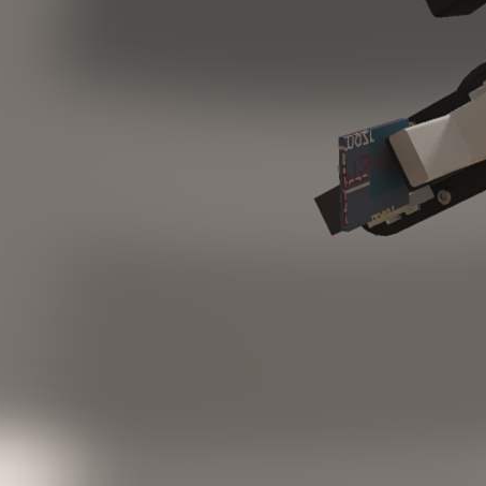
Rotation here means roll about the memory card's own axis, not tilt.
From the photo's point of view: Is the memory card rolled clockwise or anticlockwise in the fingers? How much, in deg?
30° clockwise
